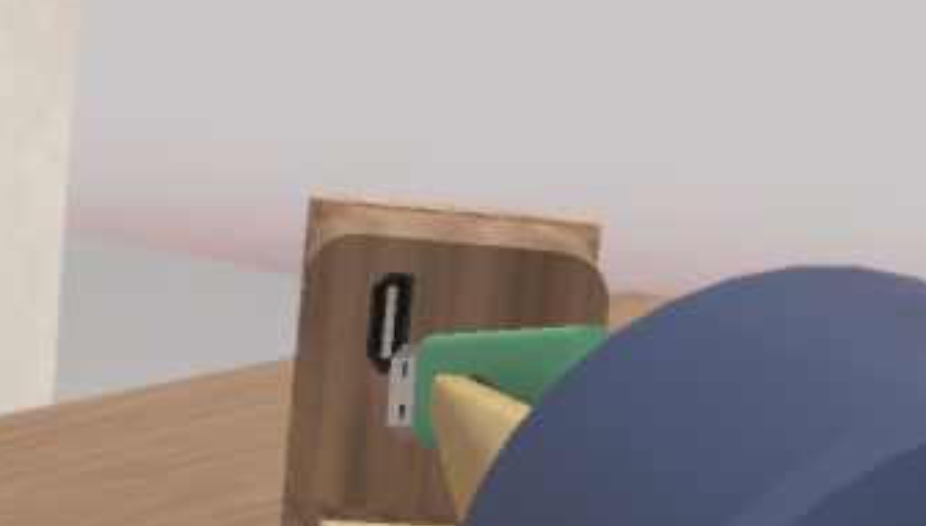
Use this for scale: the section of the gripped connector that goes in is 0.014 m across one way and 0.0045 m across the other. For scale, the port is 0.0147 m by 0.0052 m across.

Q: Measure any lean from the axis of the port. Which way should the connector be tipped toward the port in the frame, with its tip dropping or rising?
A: rising
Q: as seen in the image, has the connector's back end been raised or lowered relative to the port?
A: it's been raised.
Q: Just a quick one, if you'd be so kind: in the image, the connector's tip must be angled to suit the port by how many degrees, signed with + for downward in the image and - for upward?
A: -10.7°
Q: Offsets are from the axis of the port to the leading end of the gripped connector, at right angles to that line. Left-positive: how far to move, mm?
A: 2 mm
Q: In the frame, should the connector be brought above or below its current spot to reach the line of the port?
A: Above
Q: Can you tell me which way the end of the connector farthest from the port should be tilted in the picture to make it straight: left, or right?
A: Left
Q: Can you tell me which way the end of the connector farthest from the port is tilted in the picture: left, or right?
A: Right
